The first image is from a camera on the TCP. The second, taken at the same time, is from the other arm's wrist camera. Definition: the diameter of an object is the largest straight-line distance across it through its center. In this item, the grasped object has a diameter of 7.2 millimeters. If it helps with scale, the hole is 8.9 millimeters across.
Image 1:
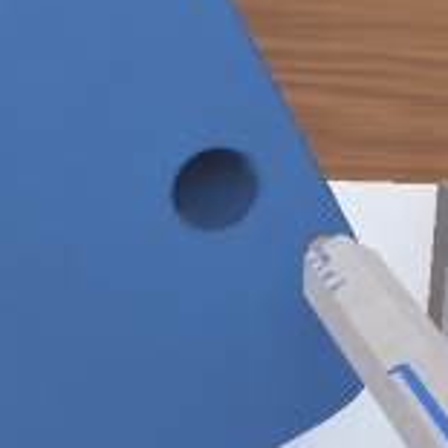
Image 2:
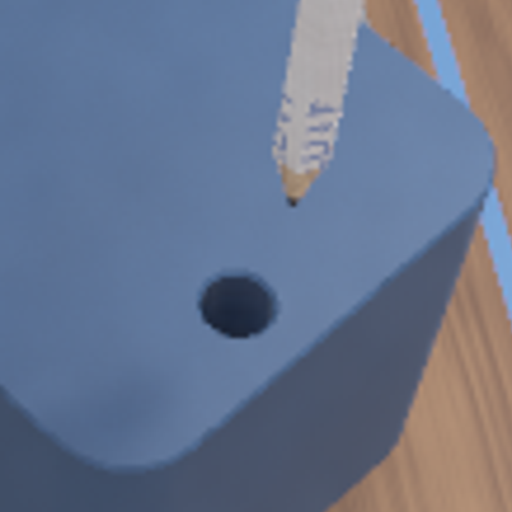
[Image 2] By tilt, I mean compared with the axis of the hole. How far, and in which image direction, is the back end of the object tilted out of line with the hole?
2° to the left
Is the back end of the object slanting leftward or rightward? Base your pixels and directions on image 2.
It slants leftward.
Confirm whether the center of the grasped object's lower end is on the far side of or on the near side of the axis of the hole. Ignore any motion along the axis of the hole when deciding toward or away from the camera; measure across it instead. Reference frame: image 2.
near side
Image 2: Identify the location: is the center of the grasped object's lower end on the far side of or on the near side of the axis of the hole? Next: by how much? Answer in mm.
near side, 1.2 mm
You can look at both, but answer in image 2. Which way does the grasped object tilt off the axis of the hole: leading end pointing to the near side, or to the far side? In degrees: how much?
near side, 4°
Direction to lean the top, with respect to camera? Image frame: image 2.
Toward the camera.
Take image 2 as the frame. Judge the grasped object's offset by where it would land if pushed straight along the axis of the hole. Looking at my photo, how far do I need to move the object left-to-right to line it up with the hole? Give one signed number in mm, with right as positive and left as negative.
-3.4 mm
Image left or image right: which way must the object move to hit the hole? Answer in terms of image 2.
Image left
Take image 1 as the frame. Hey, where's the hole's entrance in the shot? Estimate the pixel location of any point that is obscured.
(216, 192)
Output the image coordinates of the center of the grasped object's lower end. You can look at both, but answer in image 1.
(315, 239)
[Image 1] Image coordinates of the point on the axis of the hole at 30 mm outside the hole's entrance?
(305, 287)
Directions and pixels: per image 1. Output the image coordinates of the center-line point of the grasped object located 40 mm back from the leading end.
(431, 398)
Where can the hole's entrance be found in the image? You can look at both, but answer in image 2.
(237, 304)
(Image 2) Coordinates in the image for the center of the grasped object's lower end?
(292, 204)
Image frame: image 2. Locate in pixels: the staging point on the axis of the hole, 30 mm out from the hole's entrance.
(271, 157)
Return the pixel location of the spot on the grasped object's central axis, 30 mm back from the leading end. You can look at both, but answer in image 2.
(328, 17)
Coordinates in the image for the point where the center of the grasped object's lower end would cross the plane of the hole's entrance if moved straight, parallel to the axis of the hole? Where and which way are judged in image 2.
(263, 318)
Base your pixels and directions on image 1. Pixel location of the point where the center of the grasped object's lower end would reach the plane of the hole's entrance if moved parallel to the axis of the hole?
(244, 167)
